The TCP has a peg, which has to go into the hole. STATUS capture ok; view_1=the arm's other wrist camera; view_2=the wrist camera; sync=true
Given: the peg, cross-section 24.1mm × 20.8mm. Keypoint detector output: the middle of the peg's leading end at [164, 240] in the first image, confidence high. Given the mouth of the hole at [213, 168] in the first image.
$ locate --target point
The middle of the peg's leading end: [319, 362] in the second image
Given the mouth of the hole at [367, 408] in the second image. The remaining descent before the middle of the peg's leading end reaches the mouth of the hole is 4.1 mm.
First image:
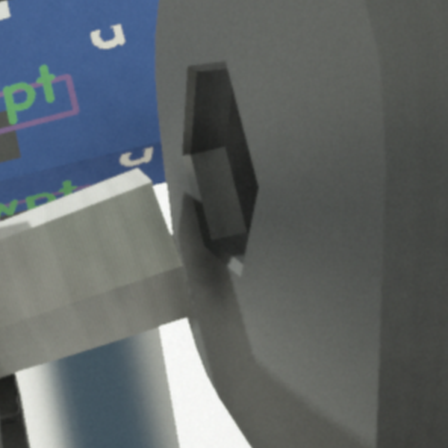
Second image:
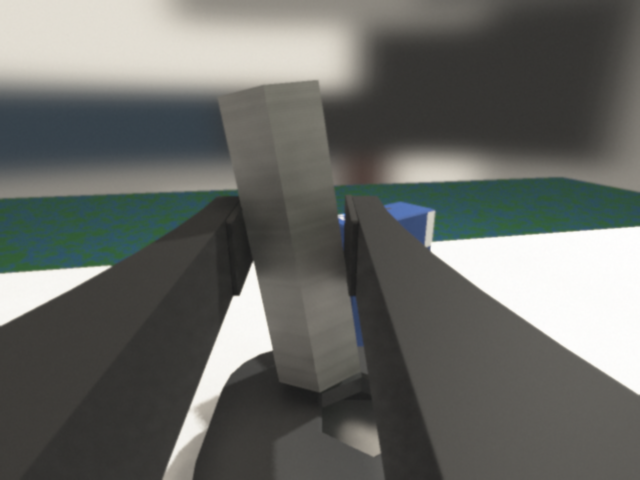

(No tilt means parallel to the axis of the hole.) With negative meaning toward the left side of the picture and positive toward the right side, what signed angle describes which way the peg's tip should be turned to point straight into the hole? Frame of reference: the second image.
-9°
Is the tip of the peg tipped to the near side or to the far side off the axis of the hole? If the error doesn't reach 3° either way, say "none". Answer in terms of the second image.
none
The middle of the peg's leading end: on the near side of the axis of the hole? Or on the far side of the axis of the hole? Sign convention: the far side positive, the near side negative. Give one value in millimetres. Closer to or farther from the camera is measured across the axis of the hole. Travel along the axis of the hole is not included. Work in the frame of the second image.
11
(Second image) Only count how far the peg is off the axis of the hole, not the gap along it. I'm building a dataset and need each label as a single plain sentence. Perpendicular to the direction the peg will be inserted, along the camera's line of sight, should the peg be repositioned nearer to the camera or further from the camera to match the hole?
It should be repositioned nearer to the camera.
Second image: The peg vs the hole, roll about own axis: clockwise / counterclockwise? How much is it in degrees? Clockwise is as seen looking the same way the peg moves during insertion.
0°
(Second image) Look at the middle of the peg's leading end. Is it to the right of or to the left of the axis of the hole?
Left
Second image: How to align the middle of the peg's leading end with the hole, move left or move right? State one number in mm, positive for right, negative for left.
12
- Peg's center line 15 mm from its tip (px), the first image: [67, 274]
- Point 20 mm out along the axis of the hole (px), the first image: [48, 206]
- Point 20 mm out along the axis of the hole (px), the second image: [370, 337]
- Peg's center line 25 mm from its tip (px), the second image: [304, 276]
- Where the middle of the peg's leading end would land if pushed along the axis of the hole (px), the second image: [319, 375]
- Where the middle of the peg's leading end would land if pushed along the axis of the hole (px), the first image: [192, 234]
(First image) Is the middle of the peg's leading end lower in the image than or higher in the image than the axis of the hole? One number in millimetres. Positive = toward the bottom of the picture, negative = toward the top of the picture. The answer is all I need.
8
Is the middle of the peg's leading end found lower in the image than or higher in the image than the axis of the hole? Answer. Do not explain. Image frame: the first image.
Lower
